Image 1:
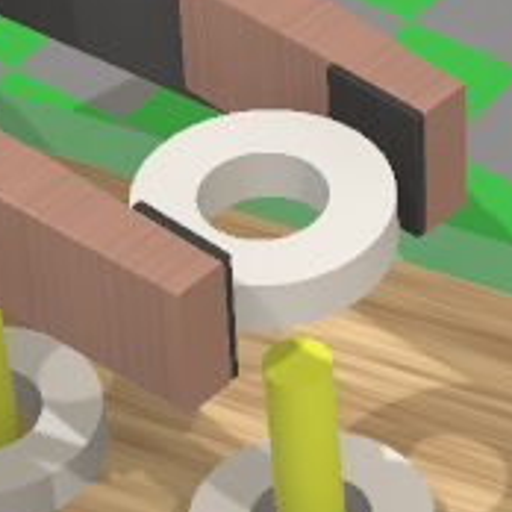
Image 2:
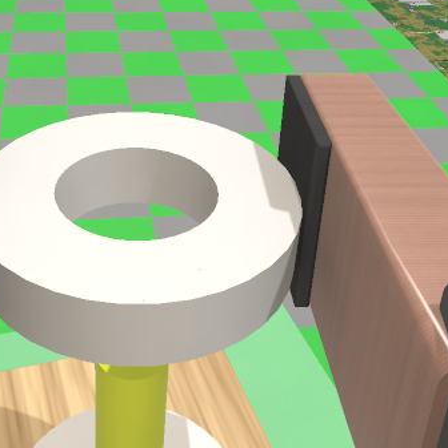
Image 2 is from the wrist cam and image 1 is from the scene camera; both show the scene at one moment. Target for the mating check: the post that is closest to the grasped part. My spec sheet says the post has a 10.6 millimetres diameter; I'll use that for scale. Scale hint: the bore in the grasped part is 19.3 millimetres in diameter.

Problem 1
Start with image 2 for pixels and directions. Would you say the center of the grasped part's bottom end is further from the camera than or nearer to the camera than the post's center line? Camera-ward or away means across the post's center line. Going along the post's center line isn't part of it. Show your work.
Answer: Image 2: leading end at (135, 247), post at (132, 350)
Image 1: leading end at (266, 240), post at (297, 362)
Let g be the gap along the axis, d the offset away from image 2's camera, and s the offset to the right in image 2
s ≈ 0.0 mm
In image 2 it looks 12.2 mm out along the axis: 0.69 g + 0.72 d = 12.2
In image 1 it looks 18.2 mm out along the axis: 0.72 g - 0.51 d - 0.46 s = 18.2
Solving: g = 22.2 mm, d = -4.3 mm
Answer: Nearer

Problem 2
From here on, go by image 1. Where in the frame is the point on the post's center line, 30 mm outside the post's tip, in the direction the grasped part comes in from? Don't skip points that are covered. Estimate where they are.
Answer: (284, 212)

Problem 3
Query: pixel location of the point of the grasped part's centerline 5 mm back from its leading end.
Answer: (264, 214)

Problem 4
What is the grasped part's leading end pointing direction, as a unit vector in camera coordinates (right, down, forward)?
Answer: [0.00, 0.70, 0.71]

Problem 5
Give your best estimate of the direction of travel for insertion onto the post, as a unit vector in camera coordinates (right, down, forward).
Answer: [0.00, 0.70, 0.72]

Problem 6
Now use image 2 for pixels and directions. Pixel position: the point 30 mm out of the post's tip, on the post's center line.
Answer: (137, 174)

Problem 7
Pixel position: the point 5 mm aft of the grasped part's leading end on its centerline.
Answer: (136, 214)

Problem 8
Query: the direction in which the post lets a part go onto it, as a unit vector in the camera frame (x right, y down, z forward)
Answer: [-0.04, 0.88, 0.48]

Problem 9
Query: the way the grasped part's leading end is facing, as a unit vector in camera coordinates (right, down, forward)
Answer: [-0.03, 0.88, 0.48]

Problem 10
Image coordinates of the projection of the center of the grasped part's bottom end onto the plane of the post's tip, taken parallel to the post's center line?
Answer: (131, 374)

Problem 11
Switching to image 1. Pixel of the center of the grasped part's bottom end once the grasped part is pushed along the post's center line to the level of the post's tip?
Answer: (276, 349)
